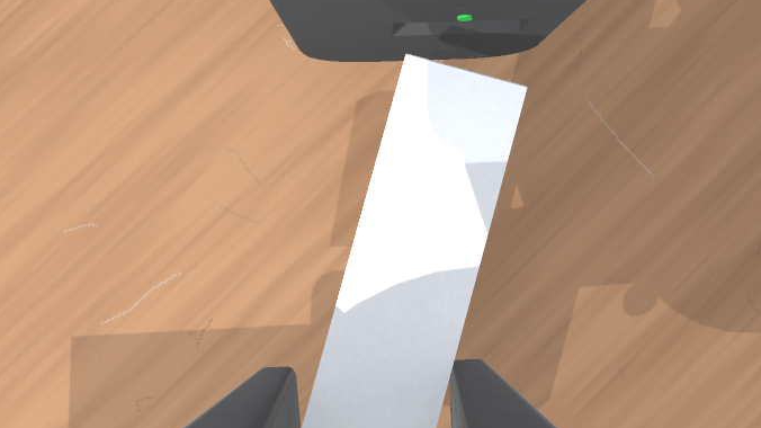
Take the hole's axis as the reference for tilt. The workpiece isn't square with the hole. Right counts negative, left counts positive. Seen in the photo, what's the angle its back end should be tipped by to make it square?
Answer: -18°
